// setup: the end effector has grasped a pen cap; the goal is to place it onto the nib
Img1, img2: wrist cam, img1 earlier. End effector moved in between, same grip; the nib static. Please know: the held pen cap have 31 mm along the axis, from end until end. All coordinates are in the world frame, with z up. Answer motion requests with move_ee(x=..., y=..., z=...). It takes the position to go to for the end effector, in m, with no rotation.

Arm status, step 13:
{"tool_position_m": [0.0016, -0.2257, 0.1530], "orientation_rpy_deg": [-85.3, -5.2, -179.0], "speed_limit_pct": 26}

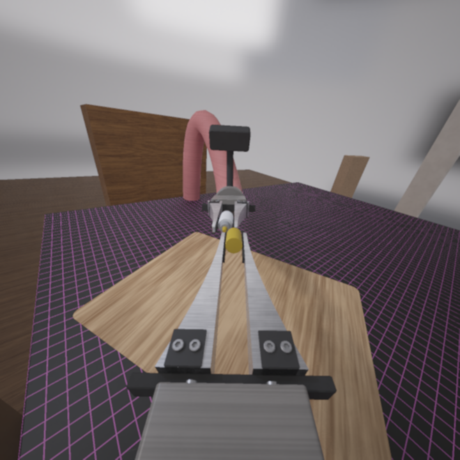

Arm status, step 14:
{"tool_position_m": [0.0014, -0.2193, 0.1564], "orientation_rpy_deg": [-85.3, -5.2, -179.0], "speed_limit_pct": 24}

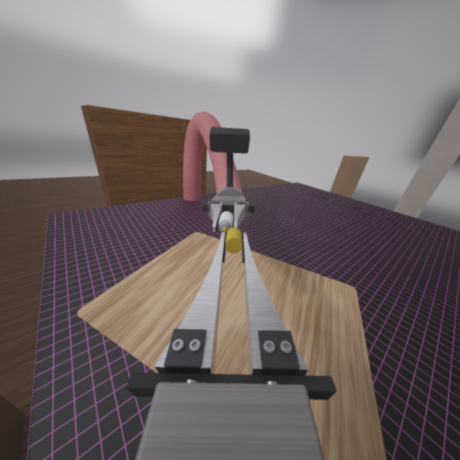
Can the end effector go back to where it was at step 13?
move_ee(x=0.0016, y=-0.2257, z=0.1530)
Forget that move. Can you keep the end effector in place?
move_ee(x=0.0014, y=-0.2193, z=0.1564)
